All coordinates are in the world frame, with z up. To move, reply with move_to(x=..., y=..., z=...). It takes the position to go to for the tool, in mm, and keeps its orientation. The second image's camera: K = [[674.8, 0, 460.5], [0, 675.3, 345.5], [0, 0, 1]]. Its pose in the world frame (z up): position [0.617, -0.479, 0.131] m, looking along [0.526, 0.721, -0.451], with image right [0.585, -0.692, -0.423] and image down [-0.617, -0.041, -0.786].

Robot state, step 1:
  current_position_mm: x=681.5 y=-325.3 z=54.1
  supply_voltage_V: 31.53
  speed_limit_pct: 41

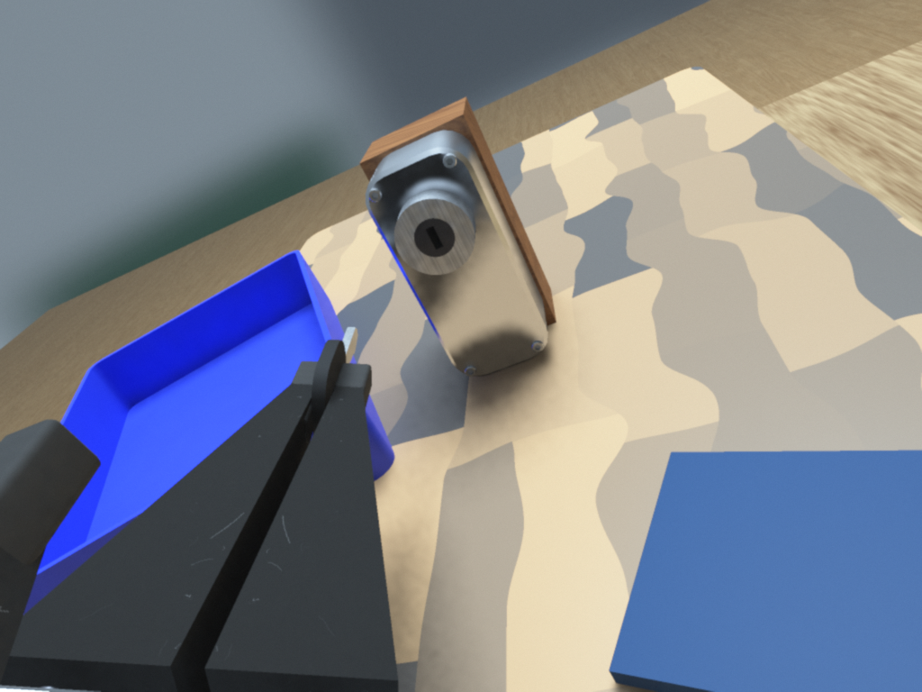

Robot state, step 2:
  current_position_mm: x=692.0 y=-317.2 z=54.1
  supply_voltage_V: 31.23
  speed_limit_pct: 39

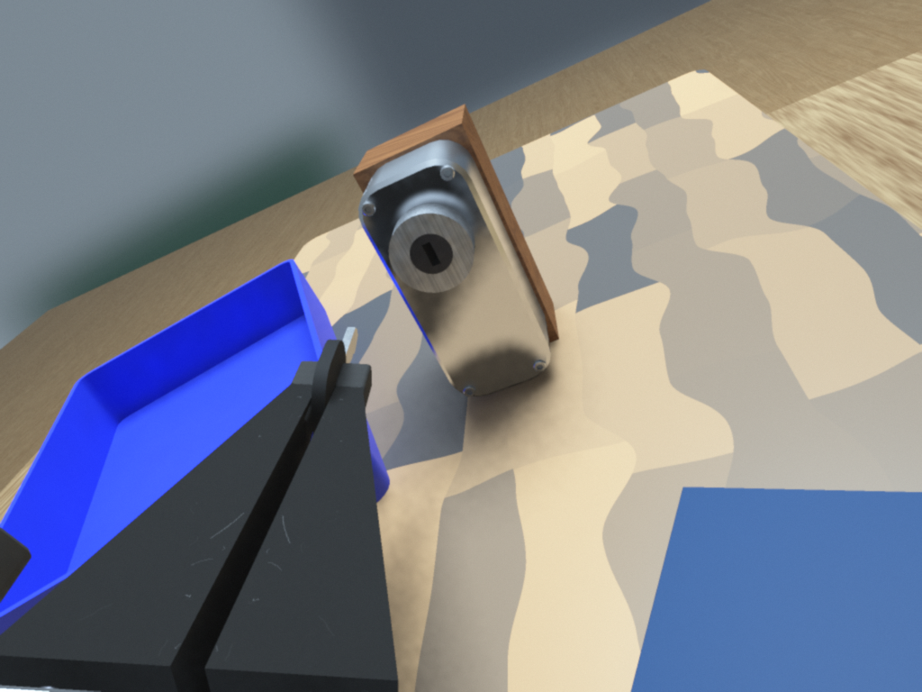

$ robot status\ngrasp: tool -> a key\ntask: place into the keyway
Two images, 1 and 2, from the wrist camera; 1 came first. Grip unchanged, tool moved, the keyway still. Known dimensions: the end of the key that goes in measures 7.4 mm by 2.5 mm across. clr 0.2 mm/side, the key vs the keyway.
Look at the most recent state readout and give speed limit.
39%
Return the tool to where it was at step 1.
move_to(x=681.5, y=-325.3, z=54.1)
